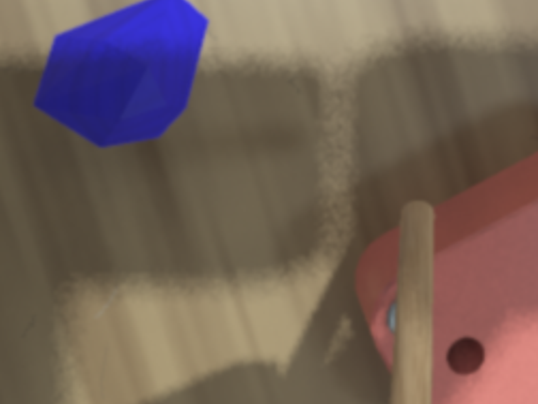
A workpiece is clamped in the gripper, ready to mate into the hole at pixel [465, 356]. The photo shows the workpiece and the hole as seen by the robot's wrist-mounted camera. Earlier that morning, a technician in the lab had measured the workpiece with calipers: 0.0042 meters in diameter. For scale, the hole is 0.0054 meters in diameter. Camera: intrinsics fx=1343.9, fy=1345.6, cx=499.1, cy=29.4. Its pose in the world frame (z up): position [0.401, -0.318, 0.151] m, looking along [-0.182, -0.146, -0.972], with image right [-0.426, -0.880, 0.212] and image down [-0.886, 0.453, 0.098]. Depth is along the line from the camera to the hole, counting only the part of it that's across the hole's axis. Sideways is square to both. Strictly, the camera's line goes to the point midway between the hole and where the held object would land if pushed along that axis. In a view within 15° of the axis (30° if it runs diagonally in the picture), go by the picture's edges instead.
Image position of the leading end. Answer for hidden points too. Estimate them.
(417, 215)

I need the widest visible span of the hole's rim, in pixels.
40

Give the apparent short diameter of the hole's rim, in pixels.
37

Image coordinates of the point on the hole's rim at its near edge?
(456, 340)

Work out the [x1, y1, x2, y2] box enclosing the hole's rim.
[446, 337, 485, 375]

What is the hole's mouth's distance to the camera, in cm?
18.7 cm

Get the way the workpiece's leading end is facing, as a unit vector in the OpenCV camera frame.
[-0.04, -0.35, 0.94]

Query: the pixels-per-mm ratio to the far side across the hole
7.0

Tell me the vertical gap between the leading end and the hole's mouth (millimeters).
4.7

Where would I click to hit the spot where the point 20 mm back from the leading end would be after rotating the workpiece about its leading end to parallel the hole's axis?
(444, 255)

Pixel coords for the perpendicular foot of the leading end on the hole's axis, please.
(472, 368)

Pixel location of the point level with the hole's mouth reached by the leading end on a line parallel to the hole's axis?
(412, 206)

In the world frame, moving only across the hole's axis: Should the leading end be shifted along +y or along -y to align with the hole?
+y

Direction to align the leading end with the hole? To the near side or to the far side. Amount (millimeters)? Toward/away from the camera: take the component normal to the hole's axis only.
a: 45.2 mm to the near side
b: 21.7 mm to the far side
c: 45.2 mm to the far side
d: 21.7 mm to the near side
b

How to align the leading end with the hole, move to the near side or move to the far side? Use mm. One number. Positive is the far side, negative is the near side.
21.7

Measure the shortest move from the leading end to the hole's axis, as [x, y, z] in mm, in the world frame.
[-21.9, 2.7, 0.0]

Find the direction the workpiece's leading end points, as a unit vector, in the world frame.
[0.16, -0.26, -0.95]

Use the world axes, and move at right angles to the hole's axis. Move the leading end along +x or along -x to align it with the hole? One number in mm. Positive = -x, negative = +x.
21.9

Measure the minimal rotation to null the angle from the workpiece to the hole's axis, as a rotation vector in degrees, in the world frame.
[15, 9, 0]

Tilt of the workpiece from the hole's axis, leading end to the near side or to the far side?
near side
